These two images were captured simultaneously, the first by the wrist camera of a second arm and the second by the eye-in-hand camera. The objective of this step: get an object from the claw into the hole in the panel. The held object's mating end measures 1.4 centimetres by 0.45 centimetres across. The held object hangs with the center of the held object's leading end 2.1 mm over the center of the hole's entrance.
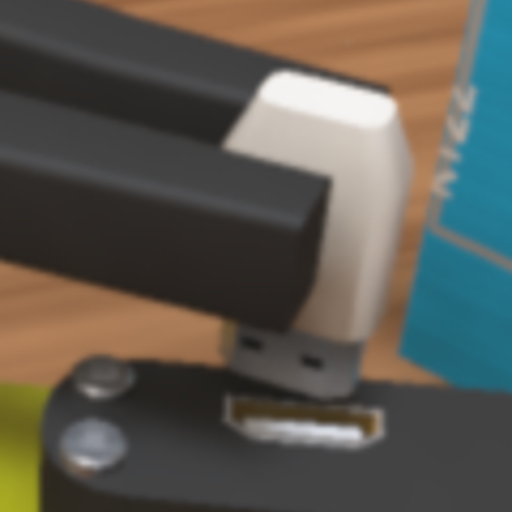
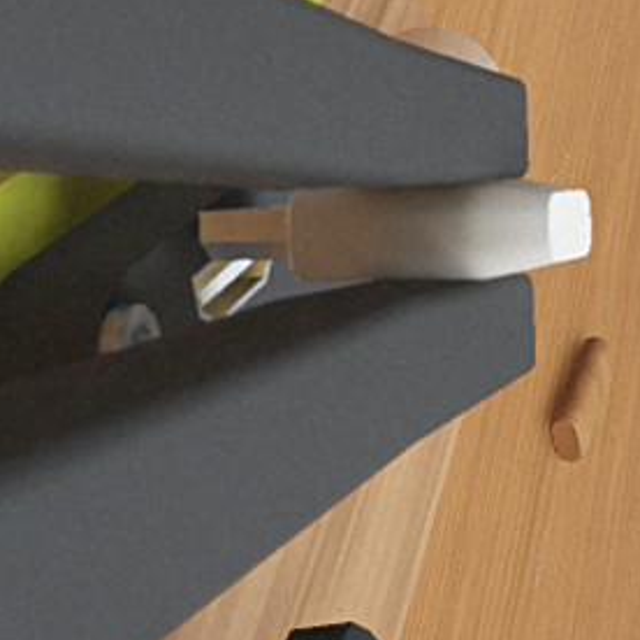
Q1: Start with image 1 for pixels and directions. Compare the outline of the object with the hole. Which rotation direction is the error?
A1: Clockwise

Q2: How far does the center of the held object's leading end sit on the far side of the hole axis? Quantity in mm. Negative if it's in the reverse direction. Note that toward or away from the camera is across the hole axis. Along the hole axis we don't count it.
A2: 4.7

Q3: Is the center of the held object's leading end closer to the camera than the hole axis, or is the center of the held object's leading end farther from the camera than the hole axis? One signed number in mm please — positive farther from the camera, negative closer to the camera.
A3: 4.7
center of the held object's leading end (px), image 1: (284, 373)
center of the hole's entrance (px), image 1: (303, 422)
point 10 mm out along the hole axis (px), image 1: (316, 345)
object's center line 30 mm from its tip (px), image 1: (324, 120)
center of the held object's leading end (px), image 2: (236, 233)
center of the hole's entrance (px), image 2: (236, 274)
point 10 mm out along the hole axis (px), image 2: (333, 272)
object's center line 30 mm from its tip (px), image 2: (546, 225)
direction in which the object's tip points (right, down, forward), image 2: [-0.96, 0.04, 0.28]
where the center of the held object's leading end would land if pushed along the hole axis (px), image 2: (216, 234)
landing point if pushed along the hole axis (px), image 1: (281, 388)
